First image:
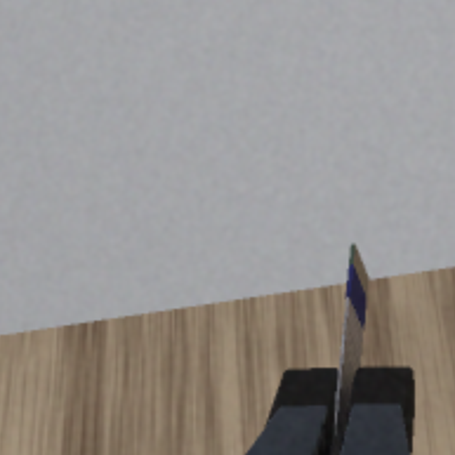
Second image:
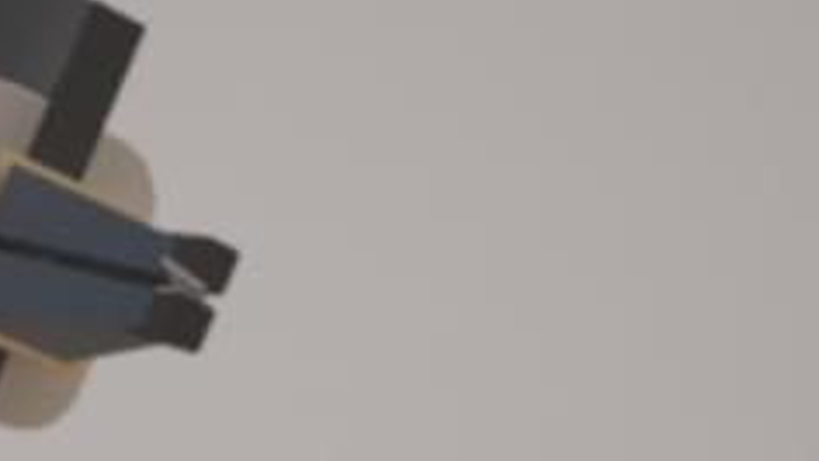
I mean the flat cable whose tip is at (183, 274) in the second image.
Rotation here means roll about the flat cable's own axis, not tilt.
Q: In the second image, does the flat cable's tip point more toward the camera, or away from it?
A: toward
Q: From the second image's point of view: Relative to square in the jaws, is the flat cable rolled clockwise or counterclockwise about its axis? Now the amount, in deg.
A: clockwise, 13 degrees
